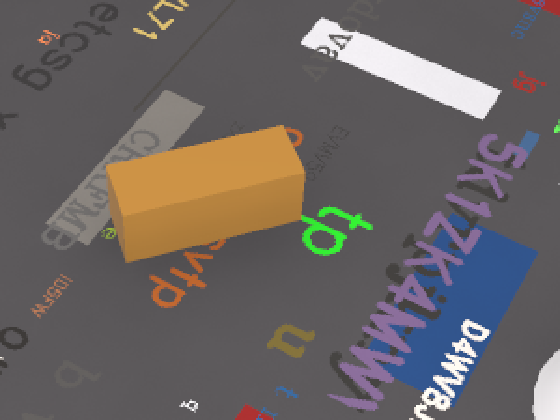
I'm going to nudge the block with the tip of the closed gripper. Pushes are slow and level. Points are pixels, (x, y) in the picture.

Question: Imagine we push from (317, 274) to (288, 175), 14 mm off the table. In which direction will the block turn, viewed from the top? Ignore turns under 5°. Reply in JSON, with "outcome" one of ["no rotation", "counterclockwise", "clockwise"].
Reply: {"outcome": "counterclockwise"}
